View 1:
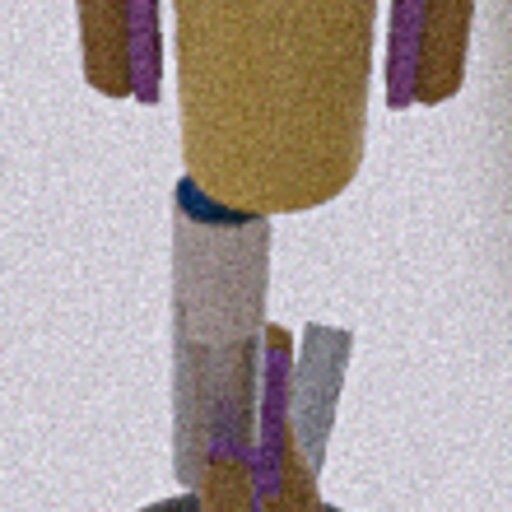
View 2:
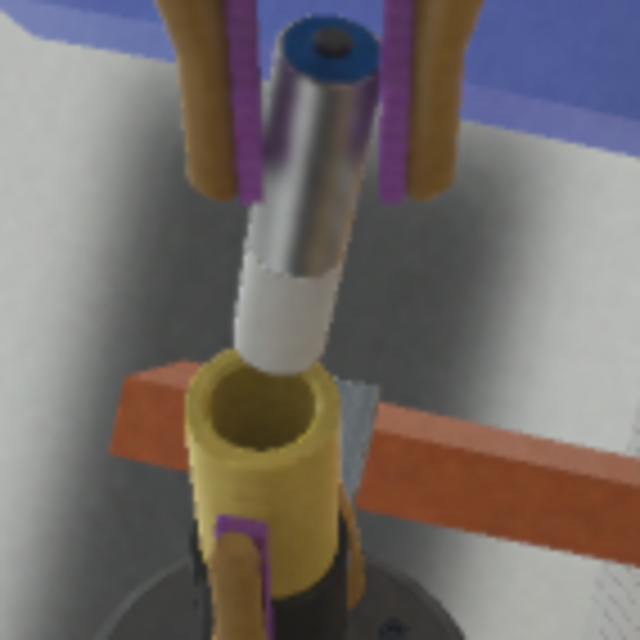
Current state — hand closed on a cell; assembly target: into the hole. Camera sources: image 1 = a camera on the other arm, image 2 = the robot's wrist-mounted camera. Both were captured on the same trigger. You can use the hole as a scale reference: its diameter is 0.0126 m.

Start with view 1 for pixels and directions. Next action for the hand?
Swing the cell's tail end 8 degrees away from the viewer, pivoting on its tip. Move the cell 4.9 mm to the right and 0.9 mm away from the viewer. Then push it straight in.
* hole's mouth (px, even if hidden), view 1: (272, 146)
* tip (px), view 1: (222, 193)
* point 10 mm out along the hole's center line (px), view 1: (270, 212)
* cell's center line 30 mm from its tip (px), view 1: (216, 389)
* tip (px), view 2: (278, 339)
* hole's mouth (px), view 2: (261, 402)
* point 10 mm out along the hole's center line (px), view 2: (258, 349)
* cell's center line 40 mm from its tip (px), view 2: (326, 79)
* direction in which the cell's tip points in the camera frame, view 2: [-0.08, 0.60, 0.79]
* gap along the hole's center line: 6.0 mm
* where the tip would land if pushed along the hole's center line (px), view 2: (280, 371)
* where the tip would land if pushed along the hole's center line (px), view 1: (221, 152)
